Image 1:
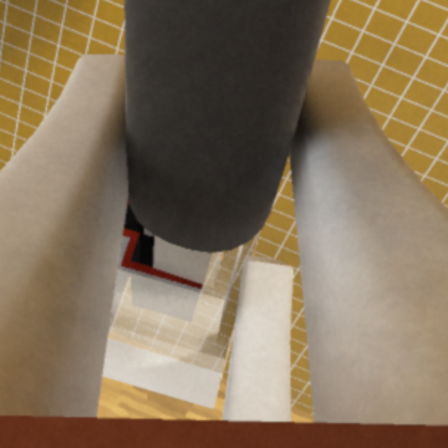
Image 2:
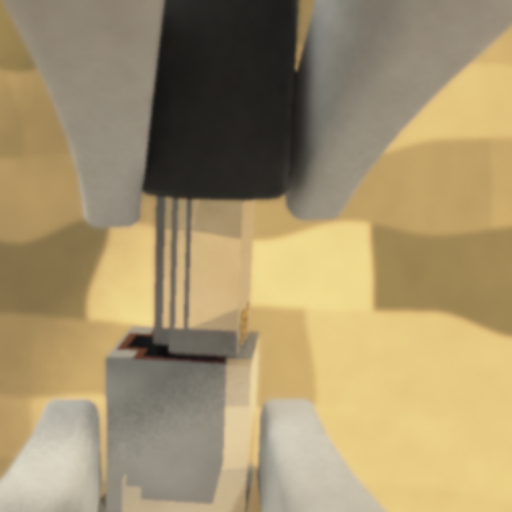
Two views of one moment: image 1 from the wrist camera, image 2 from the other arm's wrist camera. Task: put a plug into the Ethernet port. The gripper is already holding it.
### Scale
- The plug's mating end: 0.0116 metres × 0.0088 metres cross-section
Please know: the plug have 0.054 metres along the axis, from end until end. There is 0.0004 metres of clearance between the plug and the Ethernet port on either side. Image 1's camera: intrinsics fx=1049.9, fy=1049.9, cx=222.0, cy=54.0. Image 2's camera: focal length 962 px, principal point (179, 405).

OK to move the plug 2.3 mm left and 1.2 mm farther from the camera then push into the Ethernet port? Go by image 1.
Not yet. Twist the plug 2.4 degrees counterclockwise, as seen from its rear end. Then make that move, and guide it straight in.
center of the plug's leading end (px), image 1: (200, 229)
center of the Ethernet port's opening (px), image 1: (179, 218)
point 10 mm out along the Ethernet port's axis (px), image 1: (182, 180)
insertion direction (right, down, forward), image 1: [-0.06, 0.51, 0.86]
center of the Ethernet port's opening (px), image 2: (187, 344)
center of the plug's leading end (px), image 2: (210, 344)
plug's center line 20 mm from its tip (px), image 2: (217, 141)
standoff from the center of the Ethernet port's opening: 0.3 mm
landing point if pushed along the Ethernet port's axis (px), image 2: (210, 347)
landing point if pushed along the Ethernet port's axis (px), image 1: (200, 230)
